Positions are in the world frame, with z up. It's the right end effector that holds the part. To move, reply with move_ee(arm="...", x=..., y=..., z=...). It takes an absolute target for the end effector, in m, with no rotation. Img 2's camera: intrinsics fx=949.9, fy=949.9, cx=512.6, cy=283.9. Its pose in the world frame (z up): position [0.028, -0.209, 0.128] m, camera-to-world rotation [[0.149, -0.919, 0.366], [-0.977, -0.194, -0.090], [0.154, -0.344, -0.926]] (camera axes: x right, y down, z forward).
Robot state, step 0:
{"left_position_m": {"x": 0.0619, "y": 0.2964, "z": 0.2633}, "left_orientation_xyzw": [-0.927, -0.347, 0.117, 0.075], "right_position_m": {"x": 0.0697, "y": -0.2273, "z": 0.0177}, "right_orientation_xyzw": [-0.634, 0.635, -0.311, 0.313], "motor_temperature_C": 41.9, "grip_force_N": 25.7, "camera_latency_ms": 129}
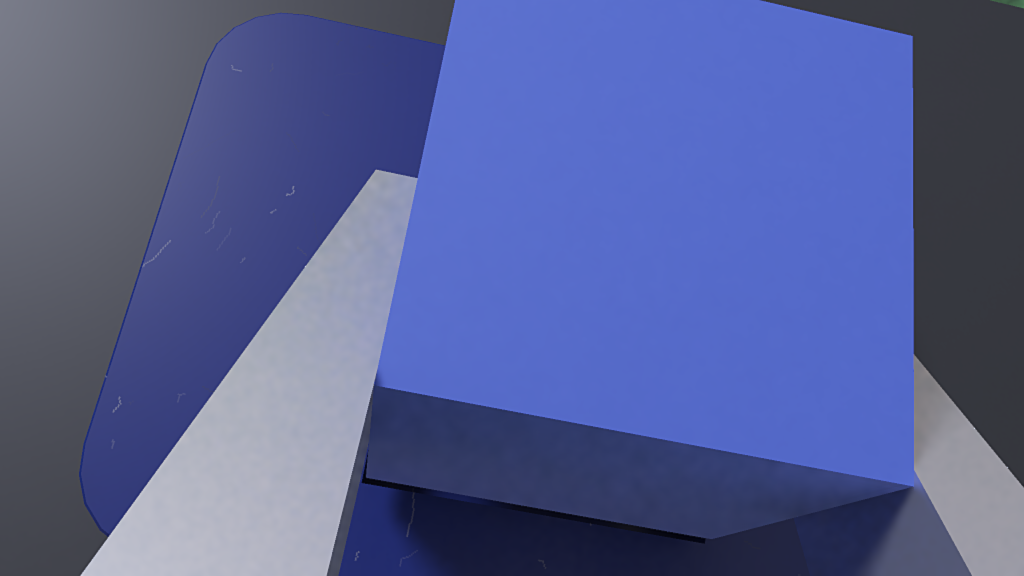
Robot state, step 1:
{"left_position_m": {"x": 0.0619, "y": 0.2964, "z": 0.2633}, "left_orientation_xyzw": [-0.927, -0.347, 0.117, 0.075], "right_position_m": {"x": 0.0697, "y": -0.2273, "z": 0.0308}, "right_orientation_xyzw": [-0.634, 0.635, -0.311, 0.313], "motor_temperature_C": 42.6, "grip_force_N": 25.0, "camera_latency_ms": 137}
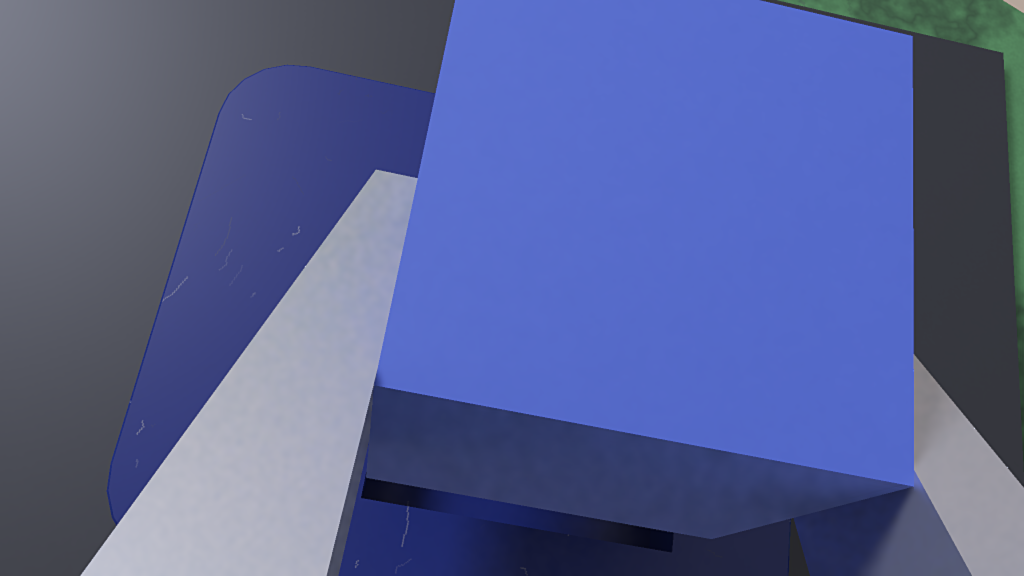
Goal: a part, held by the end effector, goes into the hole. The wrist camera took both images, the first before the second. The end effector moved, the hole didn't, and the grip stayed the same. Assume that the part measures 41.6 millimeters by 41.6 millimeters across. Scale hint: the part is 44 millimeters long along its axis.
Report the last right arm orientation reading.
[-0.634, 0.635, -0.311, 0.313]
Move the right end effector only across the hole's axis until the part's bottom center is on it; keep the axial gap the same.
move_ee(arm="right", x=0.0701, y=-0.2273, z=0.0308)
